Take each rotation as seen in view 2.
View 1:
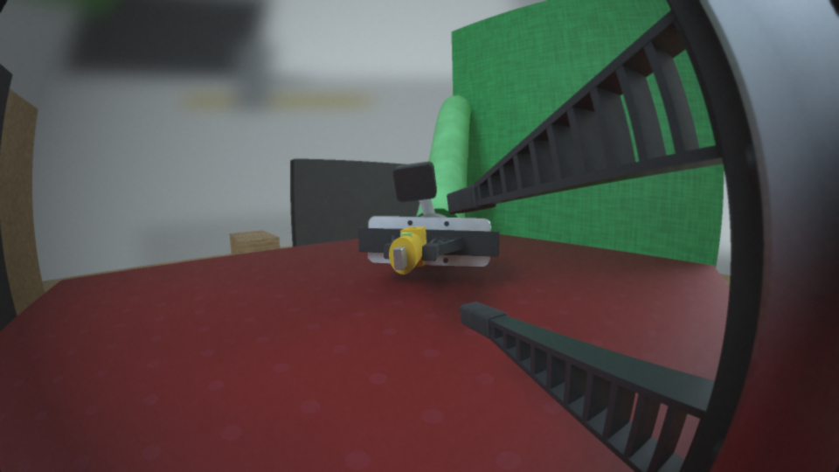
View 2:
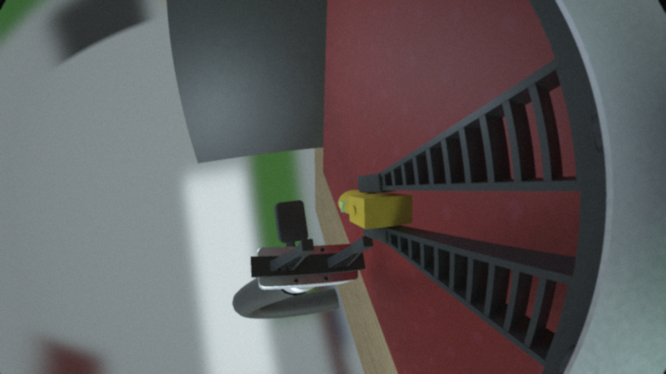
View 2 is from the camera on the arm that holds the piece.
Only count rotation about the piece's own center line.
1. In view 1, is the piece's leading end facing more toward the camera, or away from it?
toward
